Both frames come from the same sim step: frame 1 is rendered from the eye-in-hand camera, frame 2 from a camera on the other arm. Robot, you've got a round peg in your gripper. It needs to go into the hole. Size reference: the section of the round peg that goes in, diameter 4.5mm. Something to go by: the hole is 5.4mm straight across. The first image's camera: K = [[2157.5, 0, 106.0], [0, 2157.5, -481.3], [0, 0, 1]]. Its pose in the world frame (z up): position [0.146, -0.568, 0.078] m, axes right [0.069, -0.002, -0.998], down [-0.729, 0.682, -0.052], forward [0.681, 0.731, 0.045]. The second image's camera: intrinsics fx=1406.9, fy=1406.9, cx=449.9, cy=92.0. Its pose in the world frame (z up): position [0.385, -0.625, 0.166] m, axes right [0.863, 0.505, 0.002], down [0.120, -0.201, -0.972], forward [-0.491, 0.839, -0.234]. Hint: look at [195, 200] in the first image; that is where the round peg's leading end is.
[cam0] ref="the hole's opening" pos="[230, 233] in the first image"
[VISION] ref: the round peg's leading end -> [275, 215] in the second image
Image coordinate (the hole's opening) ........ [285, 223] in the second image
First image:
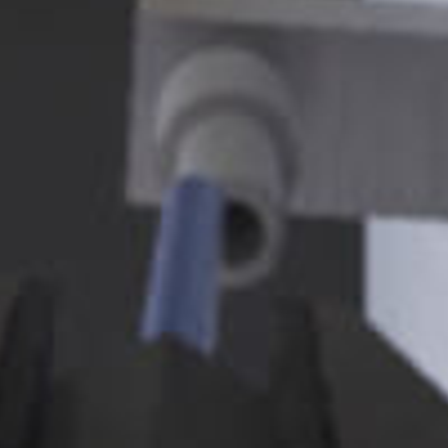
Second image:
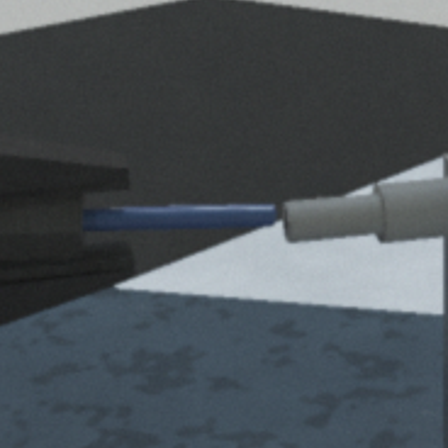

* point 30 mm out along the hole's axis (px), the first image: [236, 379]
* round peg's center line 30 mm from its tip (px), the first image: [170, 390]
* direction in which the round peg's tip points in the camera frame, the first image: [0.09, -0.08, 0.99]
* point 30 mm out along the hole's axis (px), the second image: [134, 237]
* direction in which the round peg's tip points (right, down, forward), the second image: [0.98, 0.00, 0.21]
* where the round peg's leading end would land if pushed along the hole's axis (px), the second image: [288, 214]
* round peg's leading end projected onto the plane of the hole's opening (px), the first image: [195, 190]

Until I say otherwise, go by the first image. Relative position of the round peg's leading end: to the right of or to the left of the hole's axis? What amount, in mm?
left, 2.6 mm

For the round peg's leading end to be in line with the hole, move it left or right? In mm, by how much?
right, 2.6 mm

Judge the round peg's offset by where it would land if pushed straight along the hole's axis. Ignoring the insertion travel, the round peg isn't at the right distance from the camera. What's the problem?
It's too close to the camera.

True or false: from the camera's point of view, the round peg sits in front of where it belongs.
True

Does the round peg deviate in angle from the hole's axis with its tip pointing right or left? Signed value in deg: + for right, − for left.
+3

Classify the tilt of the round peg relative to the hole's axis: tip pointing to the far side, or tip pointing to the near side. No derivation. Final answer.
near side

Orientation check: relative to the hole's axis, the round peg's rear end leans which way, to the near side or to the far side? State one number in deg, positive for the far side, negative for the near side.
+6

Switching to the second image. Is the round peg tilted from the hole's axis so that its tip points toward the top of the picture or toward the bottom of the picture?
down

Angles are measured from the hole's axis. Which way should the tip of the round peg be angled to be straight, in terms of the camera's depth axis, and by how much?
Away from the camera, 5°

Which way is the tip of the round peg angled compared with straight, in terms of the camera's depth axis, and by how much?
Toward the camera, 5°
